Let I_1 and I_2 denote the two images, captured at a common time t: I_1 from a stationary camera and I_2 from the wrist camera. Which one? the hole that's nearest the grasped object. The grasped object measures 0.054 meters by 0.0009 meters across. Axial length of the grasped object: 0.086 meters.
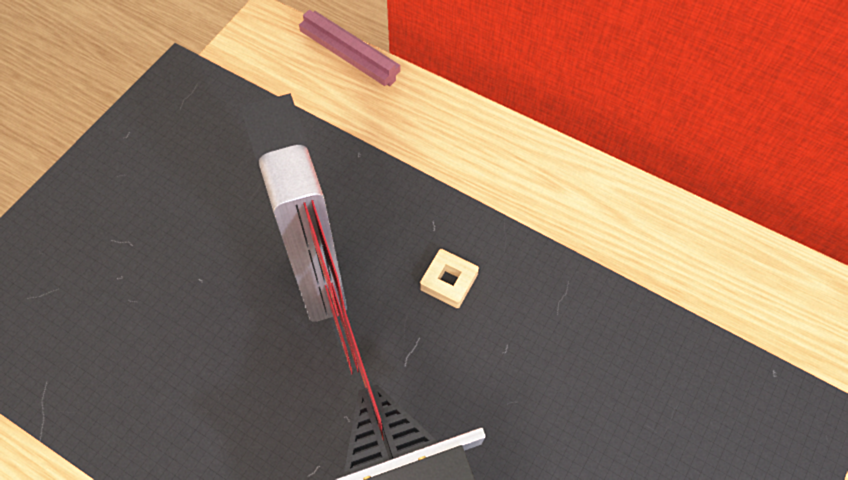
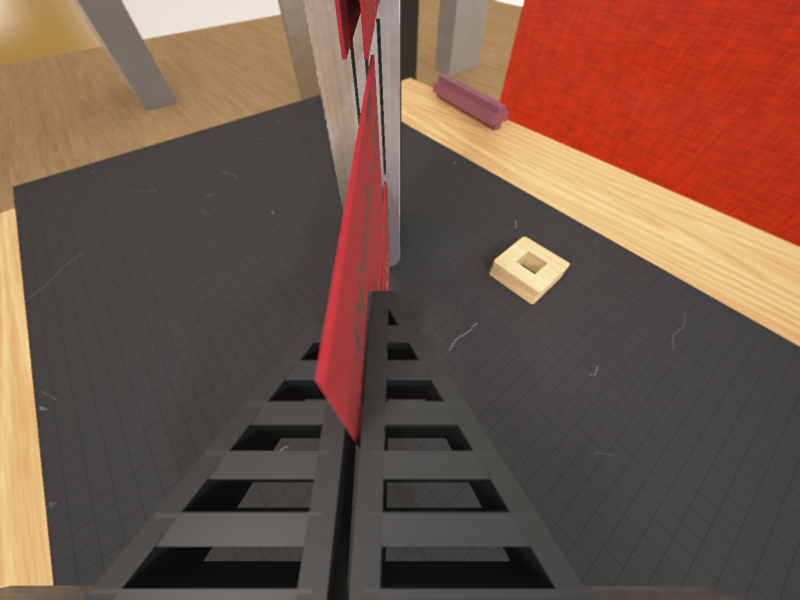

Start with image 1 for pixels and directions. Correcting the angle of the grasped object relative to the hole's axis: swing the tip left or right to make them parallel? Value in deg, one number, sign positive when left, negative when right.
0
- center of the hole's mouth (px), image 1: [327, 264]
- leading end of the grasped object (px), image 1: [341, 307]
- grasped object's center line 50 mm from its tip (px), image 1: [364, 376]
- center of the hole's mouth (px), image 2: [382, 111]
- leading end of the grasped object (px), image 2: [378, 156]
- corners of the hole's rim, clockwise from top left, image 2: [376, 22], [380, 22], [386, 172], [383, 172]
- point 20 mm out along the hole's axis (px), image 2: [380, 136]
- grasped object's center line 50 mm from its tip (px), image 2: [369, 272]
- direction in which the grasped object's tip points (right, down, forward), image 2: [0.00, -0.81, 0.58]
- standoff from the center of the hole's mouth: 34 mm
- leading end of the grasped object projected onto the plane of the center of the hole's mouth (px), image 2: [382, 111]
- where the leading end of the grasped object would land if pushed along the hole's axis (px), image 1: [327, 264]
